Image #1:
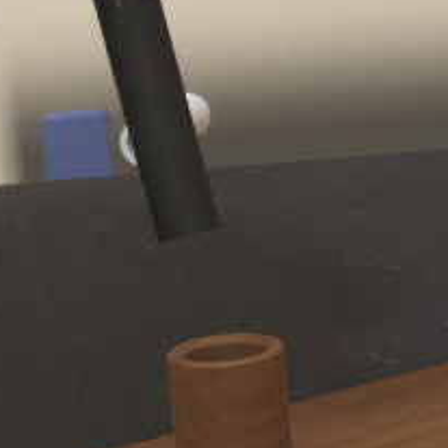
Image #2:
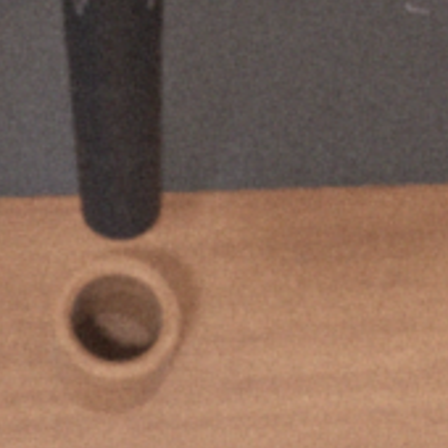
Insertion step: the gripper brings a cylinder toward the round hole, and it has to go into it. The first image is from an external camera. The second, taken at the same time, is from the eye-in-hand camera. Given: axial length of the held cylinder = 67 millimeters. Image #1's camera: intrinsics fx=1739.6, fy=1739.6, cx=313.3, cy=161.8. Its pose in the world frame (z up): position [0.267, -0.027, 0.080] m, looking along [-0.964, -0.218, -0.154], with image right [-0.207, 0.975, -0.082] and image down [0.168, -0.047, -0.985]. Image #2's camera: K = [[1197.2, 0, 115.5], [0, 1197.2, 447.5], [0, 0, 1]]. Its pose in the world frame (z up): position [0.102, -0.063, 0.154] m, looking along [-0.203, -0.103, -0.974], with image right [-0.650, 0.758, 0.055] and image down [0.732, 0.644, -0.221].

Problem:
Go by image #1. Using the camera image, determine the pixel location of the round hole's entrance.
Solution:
(225, 348)

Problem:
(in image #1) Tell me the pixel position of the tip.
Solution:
(189, 235)

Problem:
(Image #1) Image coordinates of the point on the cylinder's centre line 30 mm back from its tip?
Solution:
(129, 8)

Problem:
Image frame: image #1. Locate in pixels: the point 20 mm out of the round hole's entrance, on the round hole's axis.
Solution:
(210, 191)

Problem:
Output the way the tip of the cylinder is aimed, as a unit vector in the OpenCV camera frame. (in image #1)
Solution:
[0.26, 0.97, 0.00]

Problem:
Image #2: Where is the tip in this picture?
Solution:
(121, 207)

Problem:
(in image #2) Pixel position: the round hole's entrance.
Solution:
(117, 315)

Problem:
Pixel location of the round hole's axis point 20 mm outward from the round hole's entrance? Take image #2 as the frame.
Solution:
(129, 247)

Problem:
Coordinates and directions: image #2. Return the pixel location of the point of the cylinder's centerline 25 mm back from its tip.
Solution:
(113, 27)

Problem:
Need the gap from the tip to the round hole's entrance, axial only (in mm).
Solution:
13.6 mm

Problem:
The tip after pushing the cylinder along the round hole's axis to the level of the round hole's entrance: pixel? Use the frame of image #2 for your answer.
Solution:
(114, 257)

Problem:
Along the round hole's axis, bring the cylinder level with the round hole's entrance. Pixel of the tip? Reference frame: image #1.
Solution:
(199, 338)

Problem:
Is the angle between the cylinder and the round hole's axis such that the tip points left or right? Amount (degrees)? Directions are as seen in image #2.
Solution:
right, 6.6°

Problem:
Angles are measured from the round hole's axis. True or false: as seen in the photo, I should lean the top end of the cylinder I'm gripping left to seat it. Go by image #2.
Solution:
False

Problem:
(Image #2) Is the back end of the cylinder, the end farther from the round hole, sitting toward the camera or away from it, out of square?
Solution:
Away from it

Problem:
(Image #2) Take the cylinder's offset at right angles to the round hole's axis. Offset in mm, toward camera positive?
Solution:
-6.8 mm

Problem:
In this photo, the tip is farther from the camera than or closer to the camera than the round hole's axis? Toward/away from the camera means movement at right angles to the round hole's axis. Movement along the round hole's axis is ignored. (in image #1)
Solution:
farther

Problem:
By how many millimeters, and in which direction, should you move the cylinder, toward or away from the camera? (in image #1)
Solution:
6.2 mm toward the camera
